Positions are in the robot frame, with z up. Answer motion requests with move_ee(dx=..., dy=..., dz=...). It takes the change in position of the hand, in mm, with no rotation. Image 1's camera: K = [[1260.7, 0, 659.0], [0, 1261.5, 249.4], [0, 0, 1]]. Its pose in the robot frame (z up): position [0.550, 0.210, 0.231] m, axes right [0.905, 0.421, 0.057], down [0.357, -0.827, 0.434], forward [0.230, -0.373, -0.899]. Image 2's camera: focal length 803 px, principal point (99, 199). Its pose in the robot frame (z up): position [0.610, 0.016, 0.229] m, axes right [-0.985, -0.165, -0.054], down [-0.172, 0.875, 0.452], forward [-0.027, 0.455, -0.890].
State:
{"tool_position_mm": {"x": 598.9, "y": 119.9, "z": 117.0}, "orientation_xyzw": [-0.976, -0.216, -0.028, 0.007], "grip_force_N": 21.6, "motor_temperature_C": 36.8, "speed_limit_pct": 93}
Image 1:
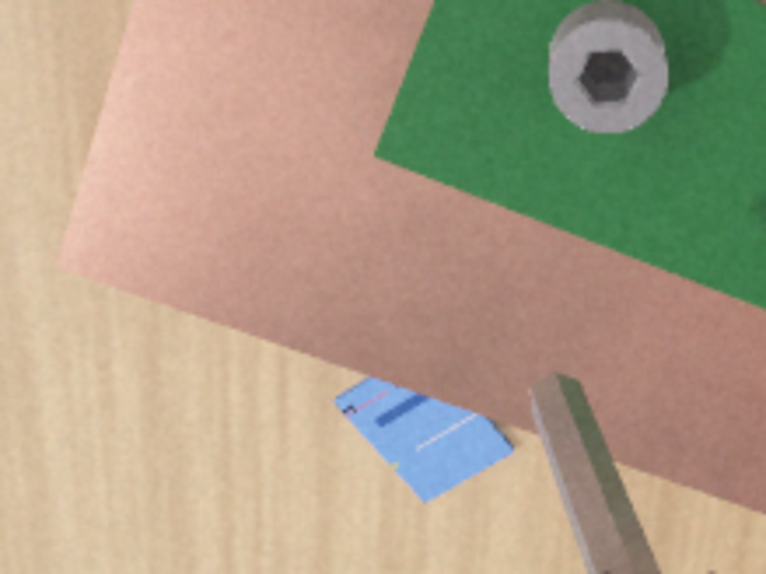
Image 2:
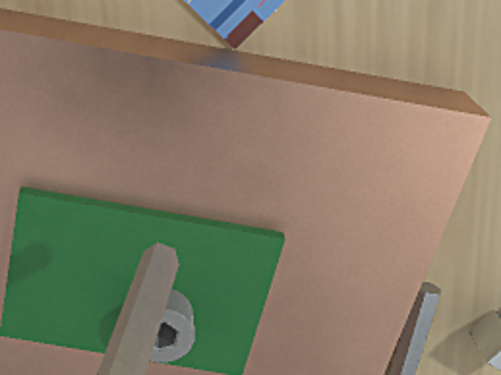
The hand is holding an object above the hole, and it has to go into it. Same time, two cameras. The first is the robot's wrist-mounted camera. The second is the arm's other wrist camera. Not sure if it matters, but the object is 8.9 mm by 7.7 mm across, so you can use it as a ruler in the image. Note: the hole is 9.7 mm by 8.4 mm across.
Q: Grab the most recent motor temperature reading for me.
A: 36.8 C
